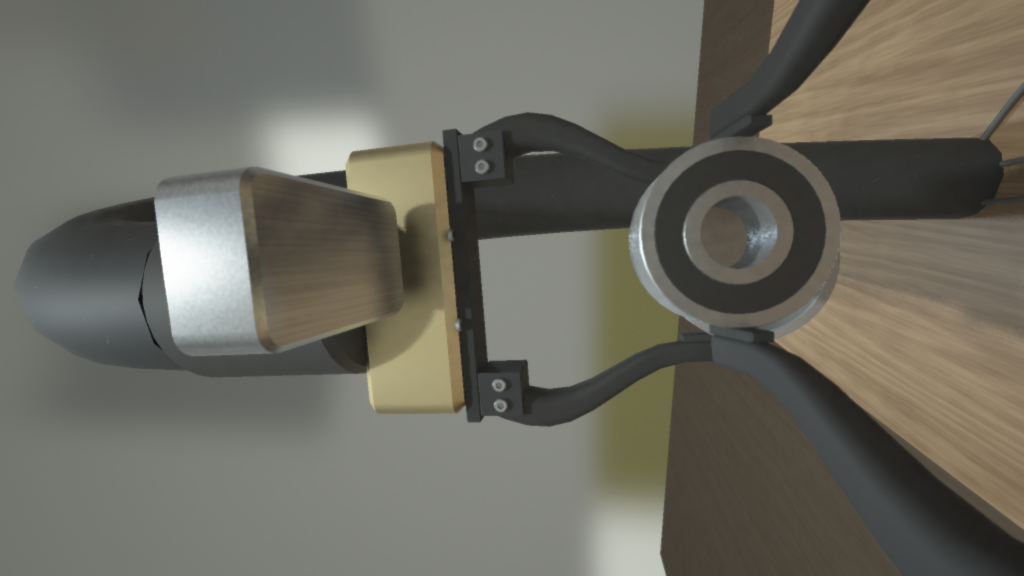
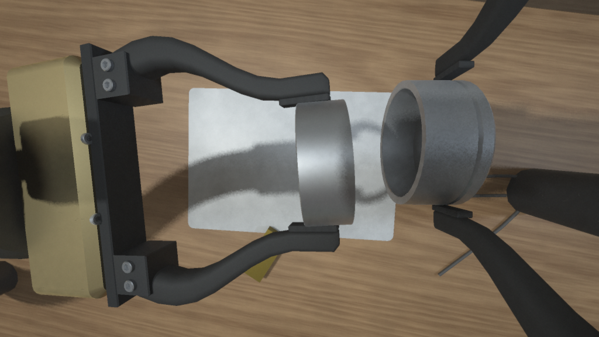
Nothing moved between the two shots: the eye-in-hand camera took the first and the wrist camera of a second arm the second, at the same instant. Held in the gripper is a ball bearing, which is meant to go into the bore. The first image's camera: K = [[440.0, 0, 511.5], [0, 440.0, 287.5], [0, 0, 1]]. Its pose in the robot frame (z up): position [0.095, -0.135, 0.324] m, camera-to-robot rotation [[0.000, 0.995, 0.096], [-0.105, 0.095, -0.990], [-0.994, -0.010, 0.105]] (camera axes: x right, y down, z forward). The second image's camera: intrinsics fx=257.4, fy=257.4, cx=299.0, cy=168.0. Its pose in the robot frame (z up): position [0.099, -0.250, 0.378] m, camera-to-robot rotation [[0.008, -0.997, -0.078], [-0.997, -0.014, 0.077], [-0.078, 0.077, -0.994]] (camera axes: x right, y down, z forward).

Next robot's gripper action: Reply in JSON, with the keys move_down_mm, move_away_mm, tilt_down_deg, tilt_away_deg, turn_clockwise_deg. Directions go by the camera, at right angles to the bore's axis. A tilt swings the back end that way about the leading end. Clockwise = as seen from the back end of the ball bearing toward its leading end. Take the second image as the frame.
{"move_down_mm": -7.5, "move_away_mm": 17.9, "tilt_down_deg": -5, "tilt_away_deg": -3, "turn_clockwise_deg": 0}
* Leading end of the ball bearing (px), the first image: (714, 239)
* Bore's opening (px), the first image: (750, 262)
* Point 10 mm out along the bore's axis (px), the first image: (762, 264)
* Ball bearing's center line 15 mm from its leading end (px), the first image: (736, 232)
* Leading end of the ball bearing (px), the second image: (345, 162)
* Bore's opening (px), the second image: (397, 143)
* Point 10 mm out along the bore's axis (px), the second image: (374, 143)
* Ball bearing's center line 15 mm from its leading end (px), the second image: (305, 165)
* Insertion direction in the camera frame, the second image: [1.00, 0.01, -0.02]
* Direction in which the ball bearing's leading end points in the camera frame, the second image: [0.99, -0.07, -0.08]
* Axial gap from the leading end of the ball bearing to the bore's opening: 25.0 mm
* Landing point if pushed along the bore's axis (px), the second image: (414, 162)
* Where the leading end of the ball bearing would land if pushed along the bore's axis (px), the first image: (691, 240)
